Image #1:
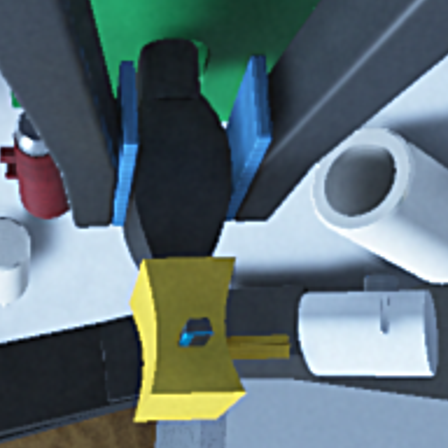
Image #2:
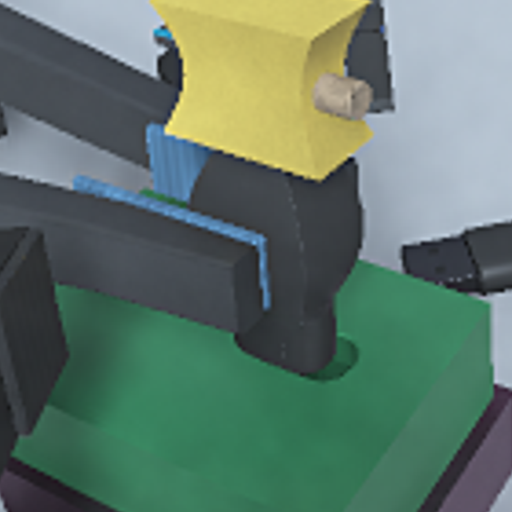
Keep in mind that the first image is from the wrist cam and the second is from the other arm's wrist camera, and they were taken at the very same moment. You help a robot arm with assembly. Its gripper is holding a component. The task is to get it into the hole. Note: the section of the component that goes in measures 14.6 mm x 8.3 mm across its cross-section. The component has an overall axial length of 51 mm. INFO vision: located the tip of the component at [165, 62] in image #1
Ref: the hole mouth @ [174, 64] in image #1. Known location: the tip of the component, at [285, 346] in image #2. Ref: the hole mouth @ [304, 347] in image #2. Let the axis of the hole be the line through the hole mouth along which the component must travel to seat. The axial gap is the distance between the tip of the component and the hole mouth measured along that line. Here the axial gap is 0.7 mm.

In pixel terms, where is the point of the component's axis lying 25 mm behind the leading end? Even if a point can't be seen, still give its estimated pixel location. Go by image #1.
[175, 226]
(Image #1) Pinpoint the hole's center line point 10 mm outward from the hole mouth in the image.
[170, 128]
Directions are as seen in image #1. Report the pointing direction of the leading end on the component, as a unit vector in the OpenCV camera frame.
[-0.02, -0.98, 0.22]
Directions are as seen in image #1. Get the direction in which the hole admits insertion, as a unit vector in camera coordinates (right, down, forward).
[0.10, -0.97, 0.21]
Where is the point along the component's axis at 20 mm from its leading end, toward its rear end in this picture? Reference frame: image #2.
[274, 223]
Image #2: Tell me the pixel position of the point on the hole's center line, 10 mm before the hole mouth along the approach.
[294, 293]
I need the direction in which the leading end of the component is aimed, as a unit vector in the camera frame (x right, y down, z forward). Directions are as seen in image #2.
[0.00, 0.83, 0.55]
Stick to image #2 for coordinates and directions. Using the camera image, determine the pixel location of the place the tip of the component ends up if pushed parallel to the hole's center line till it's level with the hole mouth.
[286, 350]
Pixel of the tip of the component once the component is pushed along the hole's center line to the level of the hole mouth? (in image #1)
[165, 58]
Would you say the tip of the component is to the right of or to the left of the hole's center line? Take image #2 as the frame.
left
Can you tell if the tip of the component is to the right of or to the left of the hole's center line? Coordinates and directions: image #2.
left
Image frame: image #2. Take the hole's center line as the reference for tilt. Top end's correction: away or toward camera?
toward
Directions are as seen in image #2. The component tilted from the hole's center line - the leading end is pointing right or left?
left
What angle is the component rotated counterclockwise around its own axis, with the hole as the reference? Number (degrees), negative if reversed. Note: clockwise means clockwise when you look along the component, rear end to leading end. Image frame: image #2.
-1
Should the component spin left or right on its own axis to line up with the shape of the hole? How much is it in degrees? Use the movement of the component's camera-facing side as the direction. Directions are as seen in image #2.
1° right
